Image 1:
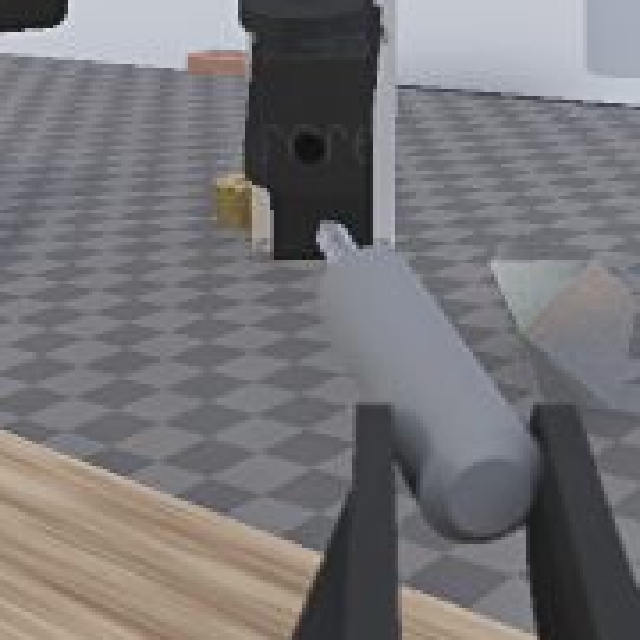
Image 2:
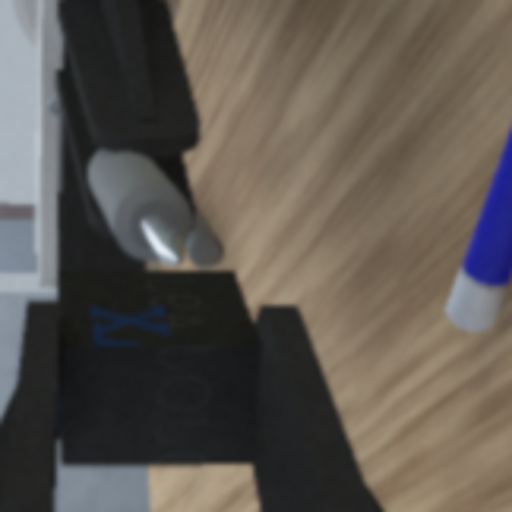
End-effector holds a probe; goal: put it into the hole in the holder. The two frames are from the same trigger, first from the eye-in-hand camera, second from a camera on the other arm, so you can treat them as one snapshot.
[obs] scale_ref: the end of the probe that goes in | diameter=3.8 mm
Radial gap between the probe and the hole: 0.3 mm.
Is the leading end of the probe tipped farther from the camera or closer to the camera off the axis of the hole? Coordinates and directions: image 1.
Farther
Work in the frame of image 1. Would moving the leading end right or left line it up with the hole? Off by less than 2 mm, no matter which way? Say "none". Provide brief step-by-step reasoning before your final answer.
Leading end at (323, 222), hole at (308, 148)
Gap along the axis ≈ 19.9 mm
Pushed straight in, it lands at (326, 172)
Its miss has a component of 20.5 px right
Scale that way ≈ 7.33 px/mm
Offset = 20.5 / 7.33 = 2.8 mm
Answer: Left
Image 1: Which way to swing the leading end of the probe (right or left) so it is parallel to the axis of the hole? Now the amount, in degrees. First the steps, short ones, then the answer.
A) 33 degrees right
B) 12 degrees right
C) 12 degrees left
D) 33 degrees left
Leading end at (323, 222)
50 mm back along its center line: (424, 388)
If it were straight, that would be at (309, 403)
The difference has a component of 112.5 px right
At about 10.5 px/mm, that's 112.5 / 10.5 = 10.7 mm
Its rear end leans asin(10.7 / 50) = 12° that way, so its leading end points left
Answer: B
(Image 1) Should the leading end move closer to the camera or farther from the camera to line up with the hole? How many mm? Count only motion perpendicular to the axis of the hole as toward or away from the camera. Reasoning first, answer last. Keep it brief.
Image 1: leading end at (323, 222), hole at (308, 148)
Image 2: leading end at (179, 261), hole at (171, 317)
Let g be the gap along the axis, d the offset away from image 1's camera, and s the offset to the right in image 1
s ≈ 2.8 mm
In image 1 it looks 8.9 mm out along the axis: 0.3 g + 0.95 d - 0.02 s = 8.9
In image 2 it looks 6.6 mm out along the axis: 0.48 g - 0.14 d - 0.87 s = 6.6
Solving: g = 19.8 mm, d = 3.2 mm
Answer: Closer, 3.2 mm
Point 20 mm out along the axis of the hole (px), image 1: (303, 197)
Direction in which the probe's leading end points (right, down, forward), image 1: [-0.21, -0.37, 0.90]
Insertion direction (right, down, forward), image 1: [0.00, -0.40, 0.92]
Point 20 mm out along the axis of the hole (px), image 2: (152, 242)
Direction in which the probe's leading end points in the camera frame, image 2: [0.07, 0.20, -0.98]
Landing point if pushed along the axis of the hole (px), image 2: (200, 336)
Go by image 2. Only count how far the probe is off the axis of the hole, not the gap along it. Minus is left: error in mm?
2.6 mm
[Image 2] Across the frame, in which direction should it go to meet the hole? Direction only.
left
